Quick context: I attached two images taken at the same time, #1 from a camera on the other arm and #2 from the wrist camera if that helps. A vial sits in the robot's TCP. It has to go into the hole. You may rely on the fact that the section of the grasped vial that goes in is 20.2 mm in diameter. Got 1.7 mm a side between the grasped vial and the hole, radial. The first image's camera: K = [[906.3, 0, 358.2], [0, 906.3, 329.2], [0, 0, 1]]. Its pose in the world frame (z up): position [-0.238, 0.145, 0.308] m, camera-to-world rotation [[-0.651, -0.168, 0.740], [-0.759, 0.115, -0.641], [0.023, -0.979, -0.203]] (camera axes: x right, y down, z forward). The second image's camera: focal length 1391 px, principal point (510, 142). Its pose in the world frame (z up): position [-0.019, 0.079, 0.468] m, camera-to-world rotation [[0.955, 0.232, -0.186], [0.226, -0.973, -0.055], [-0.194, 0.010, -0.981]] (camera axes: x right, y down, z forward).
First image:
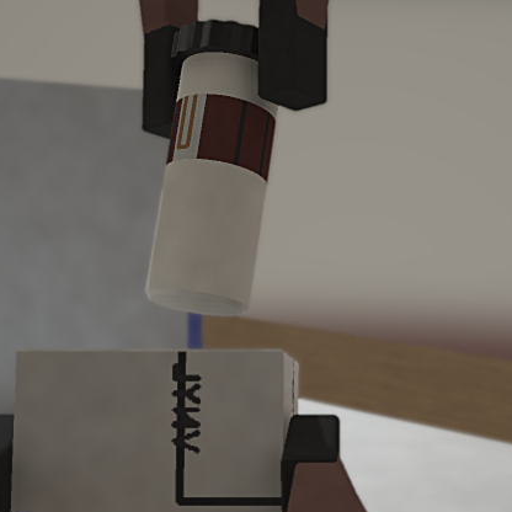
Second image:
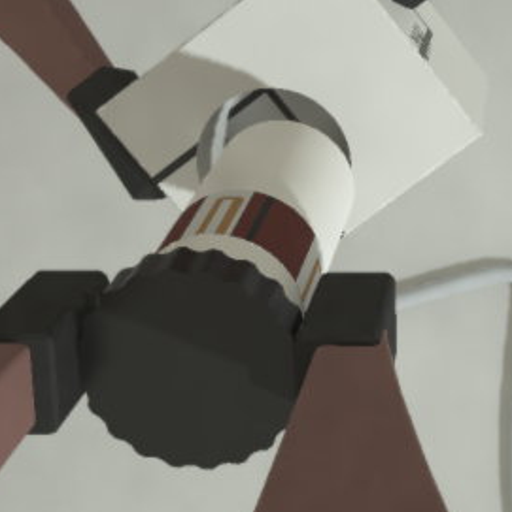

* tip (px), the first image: (196, 306)
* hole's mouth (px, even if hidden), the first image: (207, 357)
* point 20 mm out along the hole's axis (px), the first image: (208, 253)
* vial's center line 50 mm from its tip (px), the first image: (233, 67)
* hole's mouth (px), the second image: (273, 163)
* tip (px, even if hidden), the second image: (286, 182)
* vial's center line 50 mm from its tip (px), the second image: (197, 356)
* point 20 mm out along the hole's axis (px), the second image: (249, 199)
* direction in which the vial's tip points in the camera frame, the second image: [0.05, -0.36, 0.93]
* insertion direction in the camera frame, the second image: [0.00, -0.23, 0.97]
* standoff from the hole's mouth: 10.1 mm
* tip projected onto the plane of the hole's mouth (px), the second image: (296, 165)
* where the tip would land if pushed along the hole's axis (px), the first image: (196, 358)
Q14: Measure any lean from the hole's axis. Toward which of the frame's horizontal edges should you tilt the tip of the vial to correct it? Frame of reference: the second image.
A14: Toward the bottom edge
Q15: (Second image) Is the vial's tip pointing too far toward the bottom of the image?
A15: No
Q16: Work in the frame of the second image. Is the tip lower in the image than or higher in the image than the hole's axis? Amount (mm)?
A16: lower, 0.3 mm
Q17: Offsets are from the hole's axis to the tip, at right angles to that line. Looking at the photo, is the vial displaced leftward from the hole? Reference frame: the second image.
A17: No
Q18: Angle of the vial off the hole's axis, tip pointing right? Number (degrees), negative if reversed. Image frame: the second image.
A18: 3
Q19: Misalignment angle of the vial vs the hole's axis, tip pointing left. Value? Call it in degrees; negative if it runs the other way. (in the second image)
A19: -3
